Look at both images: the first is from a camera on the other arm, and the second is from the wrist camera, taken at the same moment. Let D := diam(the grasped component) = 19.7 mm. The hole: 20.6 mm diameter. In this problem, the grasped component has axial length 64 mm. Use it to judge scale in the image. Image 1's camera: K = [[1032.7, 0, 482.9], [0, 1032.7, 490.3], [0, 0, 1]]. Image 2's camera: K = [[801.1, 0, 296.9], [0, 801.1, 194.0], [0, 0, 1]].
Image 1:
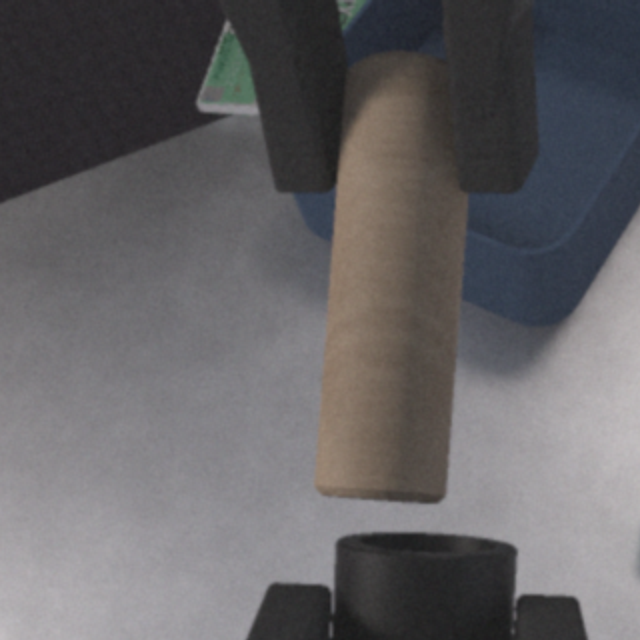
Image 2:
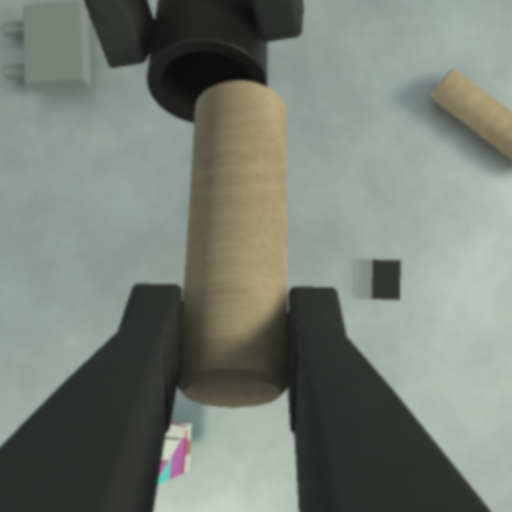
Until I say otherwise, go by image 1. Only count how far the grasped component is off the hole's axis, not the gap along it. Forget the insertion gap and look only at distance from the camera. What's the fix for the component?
Move it toward the camera.

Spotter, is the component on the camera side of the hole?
No

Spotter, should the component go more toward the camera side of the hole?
Yes

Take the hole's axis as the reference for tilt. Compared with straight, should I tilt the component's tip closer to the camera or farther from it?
Farther from the camera.

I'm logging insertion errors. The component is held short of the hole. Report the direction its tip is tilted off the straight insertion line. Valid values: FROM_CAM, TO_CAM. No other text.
TO_CAM

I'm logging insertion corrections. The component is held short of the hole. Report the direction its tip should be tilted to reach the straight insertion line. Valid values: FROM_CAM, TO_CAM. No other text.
FROM_CAM

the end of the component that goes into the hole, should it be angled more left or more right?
right

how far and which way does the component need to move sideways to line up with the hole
7.3 mm right

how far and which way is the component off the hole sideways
7.3 mm left

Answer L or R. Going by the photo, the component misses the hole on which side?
L
